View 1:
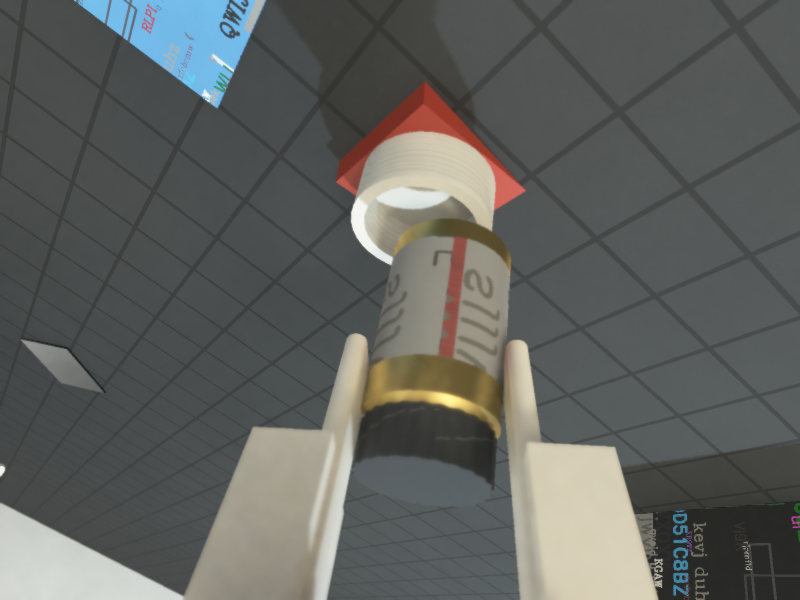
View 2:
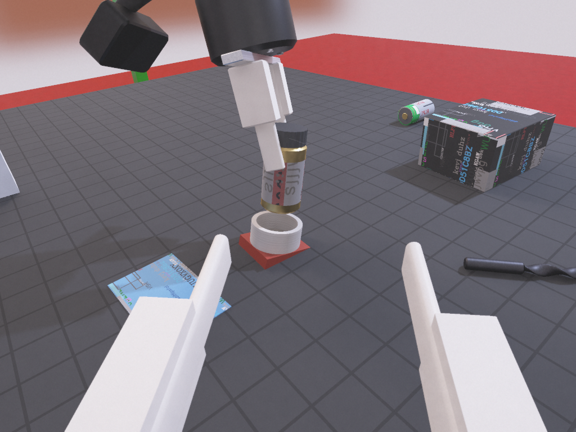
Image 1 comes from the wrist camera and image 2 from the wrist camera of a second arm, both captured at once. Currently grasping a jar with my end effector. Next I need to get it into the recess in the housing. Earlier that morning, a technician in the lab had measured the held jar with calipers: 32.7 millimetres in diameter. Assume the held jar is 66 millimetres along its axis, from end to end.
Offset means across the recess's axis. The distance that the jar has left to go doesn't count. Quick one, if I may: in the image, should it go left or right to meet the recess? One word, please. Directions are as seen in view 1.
left
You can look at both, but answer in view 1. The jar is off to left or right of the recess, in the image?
Right
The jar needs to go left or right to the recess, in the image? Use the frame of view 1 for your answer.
Left
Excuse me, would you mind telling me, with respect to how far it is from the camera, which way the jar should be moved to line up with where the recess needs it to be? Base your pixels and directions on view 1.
Farther from the camera
